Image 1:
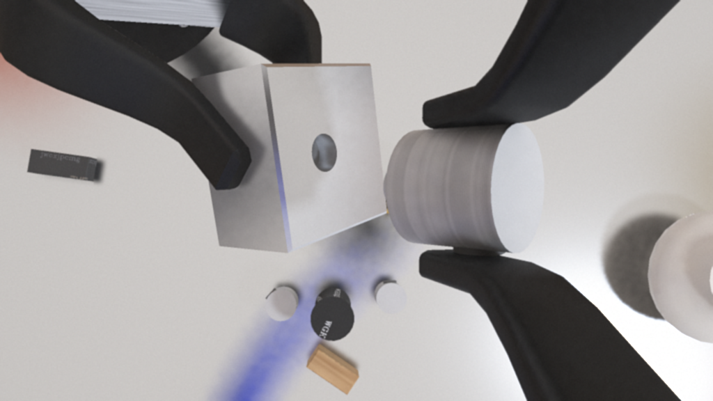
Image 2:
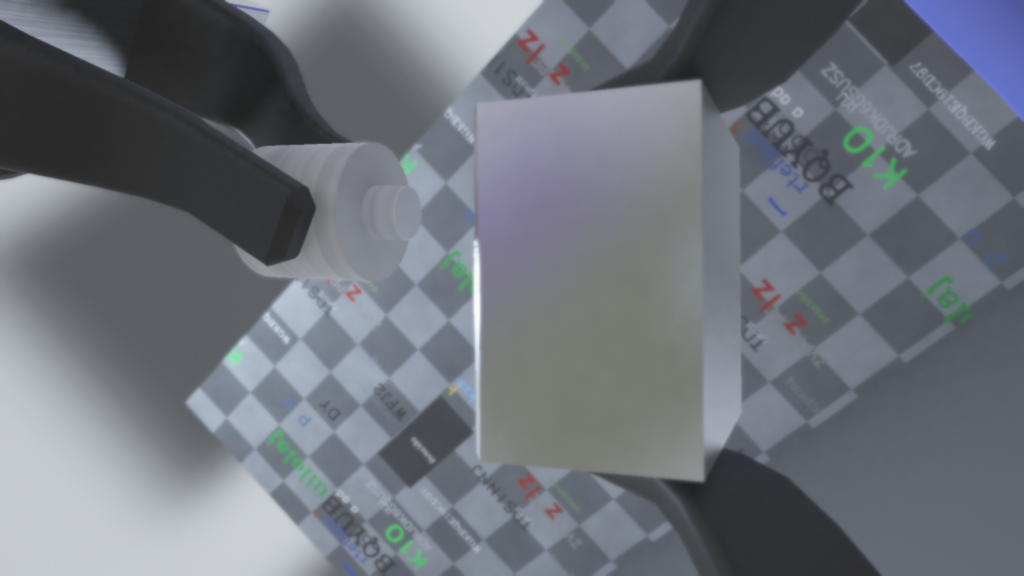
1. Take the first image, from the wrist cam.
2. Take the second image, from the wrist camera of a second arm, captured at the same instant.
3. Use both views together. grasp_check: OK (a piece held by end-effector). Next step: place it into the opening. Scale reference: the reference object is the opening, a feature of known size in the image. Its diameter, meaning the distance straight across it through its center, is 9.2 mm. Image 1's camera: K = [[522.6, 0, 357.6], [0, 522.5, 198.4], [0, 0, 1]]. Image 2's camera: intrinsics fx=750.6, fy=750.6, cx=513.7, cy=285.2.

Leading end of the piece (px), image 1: (395, 186)
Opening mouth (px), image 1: (324, 152)
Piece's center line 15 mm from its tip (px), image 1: (461, 187)
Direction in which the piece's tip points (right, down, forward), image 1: [-0.77, -0.03, 0.64]
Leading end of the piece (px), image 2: (408, 212)
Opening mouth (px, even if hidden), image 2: (536, 252)
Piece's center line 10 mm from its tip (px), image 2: (354, 212)
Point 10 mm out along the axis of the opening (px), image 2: (469, 254)
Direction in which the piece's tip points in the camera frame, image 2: [0.92, 0.04, -0.38]
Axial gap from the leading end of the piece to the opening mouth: 23.8 mm
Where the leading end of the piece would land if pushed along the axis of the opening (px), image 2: (552, 205)
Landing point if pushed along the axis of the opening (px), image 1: (308, 186)

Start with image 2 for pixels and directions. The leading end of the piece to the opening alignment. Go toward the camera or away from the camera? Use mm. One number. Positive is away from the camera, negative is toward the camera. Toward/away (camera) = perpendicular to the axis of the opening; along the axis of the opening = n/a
-7.5

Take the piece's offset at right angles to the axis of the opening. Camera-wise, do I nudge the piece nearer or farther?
nearer

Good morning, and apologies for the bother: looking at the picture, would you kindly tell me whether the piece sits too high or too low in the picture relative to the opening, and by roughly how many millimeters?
Too high, by 6.5 mm

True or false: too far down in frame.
False

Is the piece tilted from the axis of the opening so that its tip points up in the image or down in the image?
Down

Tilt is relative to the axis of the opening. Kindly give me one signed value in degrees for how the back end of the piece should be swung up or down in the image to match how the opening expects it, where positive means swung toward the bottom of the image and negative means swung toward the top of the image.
+3°
